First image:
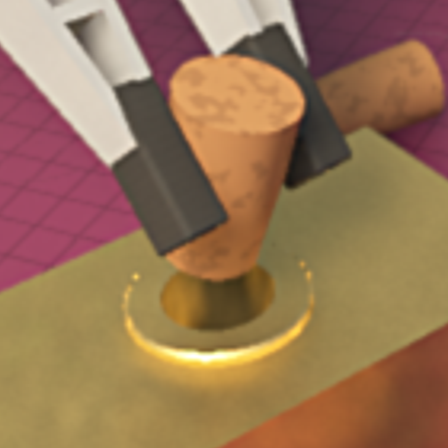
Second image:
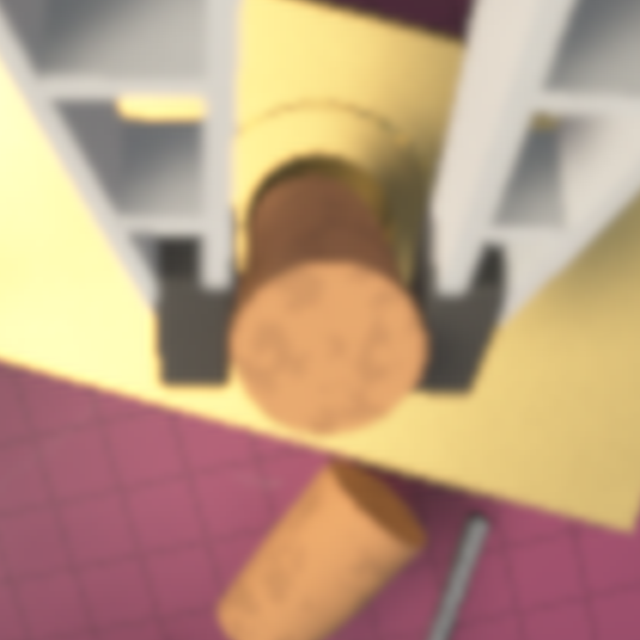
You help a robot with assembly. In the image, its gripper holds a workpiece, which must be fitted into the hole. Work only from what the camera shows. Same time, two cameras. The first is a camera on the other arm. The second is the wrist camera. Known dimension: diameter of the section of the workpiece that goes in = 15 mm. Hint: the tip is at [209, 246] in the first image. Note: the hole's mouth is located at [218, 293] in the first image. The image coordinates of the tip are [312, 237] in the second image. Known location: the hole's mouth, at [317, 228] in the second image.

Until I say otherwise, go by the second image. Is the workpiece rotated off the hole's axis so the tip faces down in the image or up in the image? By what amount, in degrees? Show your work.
Tip at [312, 237]
20 mm back along its center line: [325, 329]
If it were straight, that would be at [295, 278]
The difference has a component of 52.0 px down in the image
At about 11.7 px/mm, that's 52.0 / 11.7 = 4.4 mm
Its rear end leans asin(4.4 / 20) = 13° that way, so its tip points up in the image
Final answer: 13° up

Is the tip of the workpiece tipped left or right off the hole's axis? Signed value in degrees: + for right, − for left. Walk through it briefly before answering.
Tip at [312, 237]
20 mm back along its center line: [325, 329]
If it were straight, that would be at [295, 278]
The difference has a component of 29.6 px right
At about 11.82 px/mm, that's 29.6 / 11.82 = 2.5 mm
Its rear end leans asin(2.5 / 20) = 7° that way, so its tip points left
Final answer: -7
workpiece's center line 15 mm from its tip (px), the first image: [226, 155]
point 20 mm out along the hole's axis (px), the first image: [200, 169]
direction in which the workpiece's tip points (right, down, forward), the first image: [-0.18, 0.72, 0.67]
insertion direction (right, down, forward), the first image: [0.07, 0.77, 0.64]
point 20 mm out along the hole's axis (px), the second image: [302, 264]
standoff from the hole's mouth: 7.7 mm
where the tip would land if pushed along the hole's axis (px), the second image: [317, 225]
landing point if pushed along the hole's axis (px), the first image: [216, 292]

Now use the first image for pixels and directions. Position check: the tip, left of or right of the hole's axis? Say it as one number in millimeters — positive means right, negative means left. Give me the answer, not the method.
-0.2
